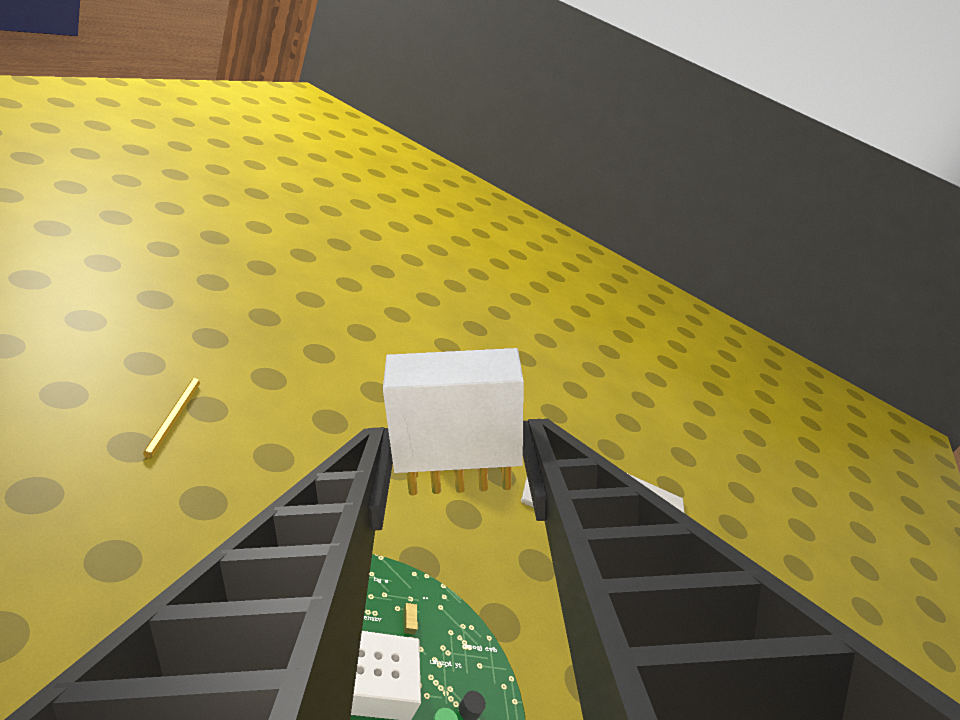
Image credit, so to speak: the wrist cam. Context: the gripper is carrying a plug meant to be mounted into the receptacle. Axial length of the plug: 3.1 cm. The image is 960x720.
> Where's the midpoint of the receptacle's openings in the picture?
(360, 661)
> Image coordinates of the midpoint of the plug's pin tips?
(459, 481)
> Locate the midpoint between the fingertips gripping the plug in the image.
(457, 433)
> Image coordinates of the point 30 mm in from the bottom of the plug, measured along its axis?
(452, 371)
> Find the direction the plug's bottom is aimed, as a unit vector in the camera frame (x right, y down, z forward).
[0.03, 0.82, 0.58]
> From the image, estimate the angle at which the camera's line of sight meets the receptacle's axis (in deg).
35 degrees
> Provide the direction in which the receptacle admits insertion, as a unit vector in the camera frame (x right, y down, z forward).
[-0.36, 0.79, 0.49]
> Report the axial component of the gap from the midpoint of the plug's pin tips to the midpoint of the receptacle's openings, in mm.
76.5 mm
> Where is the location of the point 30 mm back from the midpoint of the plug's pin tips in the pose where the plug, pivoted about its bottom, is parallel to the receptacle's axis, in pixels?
(511, 374)
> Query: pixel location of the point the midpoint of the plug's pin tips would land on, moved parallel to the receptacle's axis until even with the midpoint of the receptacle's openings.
(363, 677)
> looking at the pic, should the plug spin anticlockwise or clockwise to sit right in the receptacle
anticlockwise
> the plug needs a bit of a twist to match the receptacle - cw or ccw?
ccw
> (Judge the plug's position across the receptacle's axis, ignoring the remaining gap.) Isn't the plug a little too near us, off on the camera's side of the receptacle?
Yes
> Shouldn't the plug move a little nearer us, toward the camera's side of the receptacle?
No
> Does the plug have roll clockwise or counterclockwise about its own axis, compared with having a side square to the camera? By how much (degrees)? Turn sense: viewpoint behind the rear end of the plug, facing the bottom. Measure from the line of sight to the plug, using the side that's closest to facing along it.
Clockwise, 1 degree
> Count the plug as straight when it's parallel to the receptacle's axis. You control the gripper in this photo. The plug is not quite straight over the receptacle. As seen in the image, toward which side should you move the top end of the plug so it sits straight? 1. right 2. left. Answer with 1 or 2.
1
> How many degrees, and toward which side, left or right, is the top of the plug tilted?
21 degrees, left
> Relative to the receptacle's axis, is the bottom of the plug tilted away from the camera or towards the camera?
Away
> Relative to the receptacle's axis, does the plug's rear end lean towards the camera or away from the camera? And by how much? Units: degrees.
Towards, 10 degrees
